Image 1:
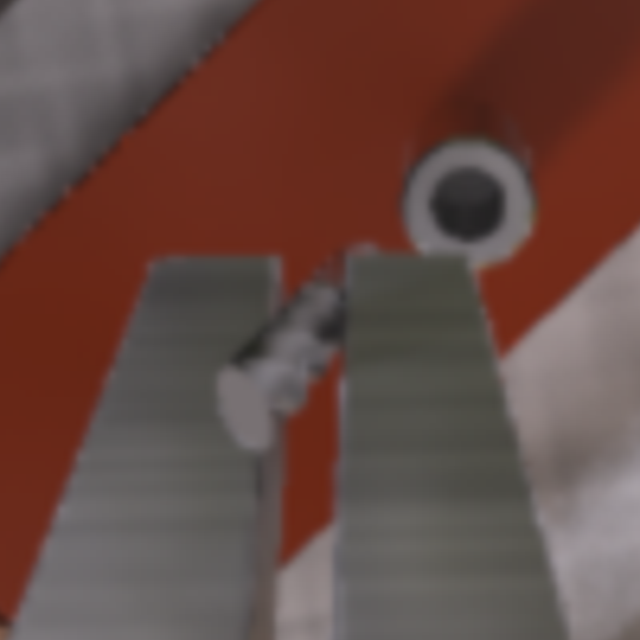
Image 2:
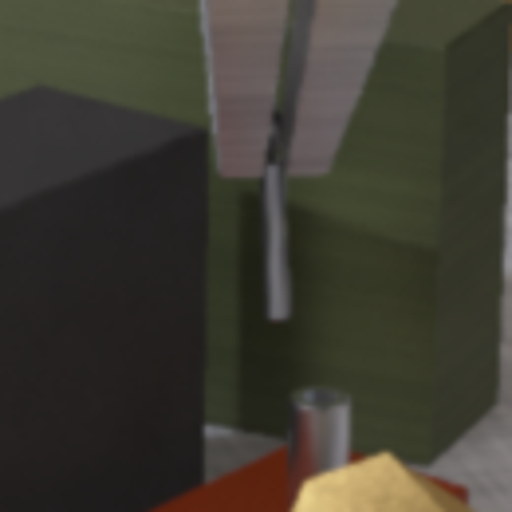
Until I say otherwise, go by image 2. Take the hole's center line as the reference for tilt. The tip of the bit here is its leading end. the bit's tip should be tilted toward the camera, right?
no
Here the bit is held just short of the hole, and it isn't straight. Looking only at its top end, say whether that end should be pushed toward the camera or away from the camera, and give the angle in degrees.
Toward the camera, 5.5°
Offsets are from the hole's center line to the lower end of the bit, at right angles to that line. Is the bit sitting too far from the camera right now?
No
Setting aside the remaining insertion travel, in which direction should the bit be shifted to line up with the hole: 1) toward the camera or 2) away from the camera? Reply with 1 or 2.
2
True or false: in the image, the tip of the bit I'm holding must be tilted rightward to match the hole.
False
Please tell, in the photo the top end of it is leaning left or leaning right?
left
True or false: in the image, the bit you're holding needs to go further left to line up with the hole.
False
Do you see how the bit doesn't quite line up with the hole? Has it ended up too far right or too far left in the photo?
It's ended up too far left.
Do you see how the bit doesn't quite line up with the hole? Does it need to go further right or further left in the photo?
It needs to go further right.
